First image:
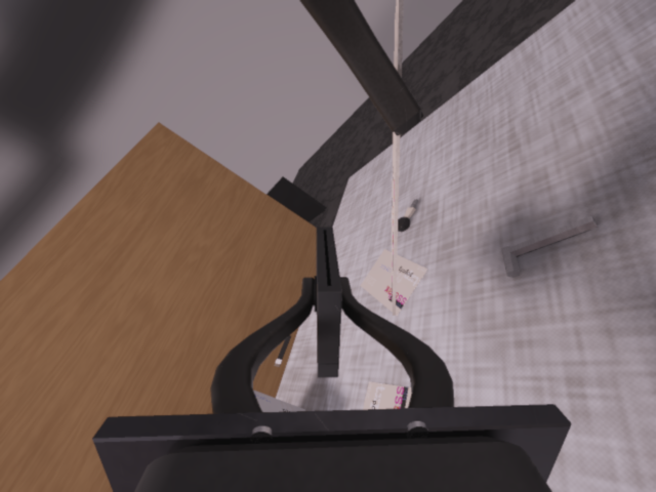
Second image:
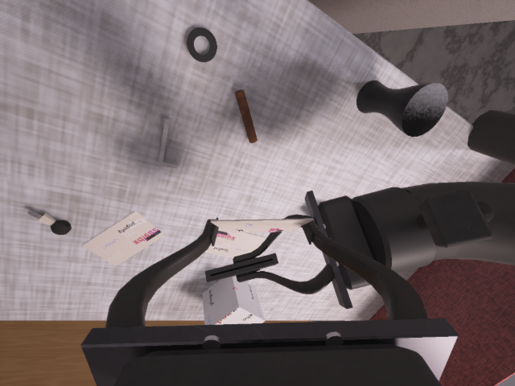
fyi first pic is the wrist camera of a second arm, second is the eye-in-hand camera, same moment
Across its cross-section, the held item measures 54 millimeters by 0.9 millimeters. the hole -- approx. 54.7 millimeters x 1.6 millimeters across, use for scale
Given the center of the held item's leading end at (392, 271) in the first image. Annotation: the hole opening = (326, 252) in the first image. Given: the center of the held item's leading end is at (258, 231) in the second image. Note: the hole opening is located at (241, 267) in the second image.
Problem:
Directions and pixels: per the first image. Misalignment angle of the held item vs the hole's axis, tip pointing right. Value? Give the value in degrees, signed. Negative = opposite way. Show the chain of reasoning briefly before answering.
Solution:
Tip at (392, 271)
50 mm back along its center line: (395, 137)
If it were straight, that would be at (410, 137)
The difference has a component of 15.0 px left
At about 3.17 px/mm, that's 15.0 / 3.17 = 4.7 mm
Its tail end leans asin(4.7 / 50) = 5° that way, so its tip points right
So: 5
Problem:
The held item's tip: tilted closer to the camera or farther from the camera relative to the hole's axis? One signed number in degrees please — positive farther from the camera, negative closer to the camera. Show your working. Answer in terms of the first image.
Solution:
If it were straight, the held item would be seen about 60° from end-on
It's seen about 59° from end-on
Its tail end leans 60 - 59 = 1° closer to the camera, so its tip points farther from the camera
So: 1
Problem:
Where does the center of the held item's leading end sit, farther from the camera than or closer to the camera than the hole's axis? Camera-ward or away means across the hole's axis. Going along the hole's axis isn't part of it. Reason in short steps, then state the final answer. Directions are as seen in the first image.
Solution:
Tip at (392, 271), hole at (326, 252)
Gap along the axis ≈ 2.3 mm
Pushed straight in, it lands at (392, 276)
Its miss has a component of 18.6 px closer to the camera
Scale that way ≈ 1.14 px/mm
Offset = 18.6 / 1.14 = 16.3 mm
So: closer
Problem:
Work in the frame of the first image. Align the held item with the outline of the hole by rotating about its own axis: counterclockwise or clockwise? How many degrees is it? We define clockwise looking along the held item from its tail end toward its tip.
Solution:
counterclockwise, 13 degrees
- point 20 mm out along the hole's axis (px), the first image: (327, 211)
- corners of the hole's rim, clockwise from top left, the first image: (323, 230), (326, 230), (331, 285), (327, 285)
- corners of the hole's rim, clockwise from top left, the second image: (211, 274), (271, 258), (272, 260), (211, 276)
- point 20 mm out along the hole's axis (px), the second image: (240, 266)
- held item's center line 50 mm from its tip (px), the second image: (260, 226)
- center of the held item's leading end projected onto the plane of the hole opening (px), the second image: (258, 232)
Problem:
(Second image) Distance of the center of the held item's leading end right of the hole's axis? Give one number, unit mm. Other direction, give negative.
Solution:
14.0
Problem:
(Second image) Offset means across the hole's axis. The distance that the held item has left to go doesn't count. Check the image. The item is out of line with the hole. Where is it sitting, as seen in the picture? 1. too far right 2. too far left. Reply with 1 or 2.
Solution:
1
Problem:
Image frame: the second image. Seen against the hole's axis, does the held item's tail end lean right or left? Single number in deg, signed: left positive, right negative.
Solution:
-1
